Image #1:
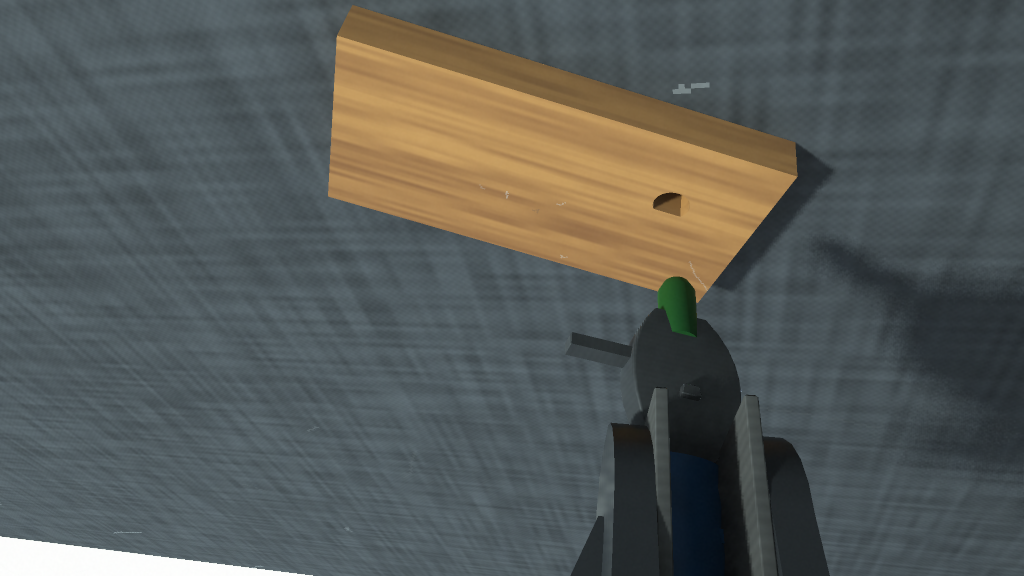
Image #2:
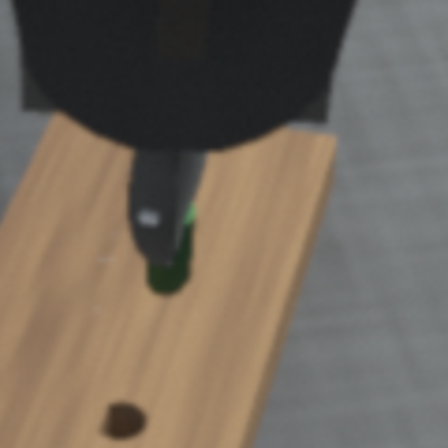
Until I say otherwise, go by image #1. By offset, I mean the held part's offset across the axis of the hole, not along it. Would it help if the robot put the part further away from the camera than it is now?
Yes
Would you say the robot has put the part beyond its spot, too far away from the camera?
No
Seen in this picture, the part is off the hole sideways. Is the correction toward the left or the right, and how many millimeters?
Toward the left, 1.1 mm
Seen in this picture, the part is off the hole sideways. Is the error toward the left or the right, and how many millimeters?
Toward the right, 1.1 mm
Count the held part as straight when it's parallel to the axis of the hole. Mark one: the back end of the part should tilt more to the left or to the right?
left
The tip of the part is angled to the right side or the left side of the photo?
It is angled to the left side.
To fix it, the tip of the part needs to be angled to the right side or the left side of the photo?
It needs to be angled to the right side.
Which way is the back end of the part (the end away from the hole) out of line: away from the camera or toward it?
Toward it
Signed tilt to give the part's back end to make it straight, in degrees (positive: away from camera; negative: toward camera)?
+2°
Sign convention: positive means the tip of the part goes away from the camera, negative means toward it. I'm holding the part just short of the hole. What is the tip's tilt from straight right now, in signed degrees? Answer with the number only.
2
